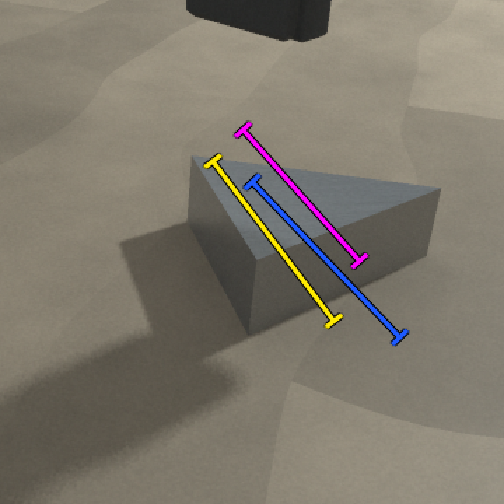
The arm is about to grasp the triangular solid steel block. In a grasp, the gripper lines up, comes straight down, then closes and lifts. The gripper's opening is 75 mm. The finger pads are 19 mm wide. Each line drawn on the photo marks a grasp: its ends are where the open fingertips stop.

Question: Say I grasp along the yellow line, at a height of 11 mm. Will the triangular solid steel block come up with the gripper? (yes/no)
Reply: yes
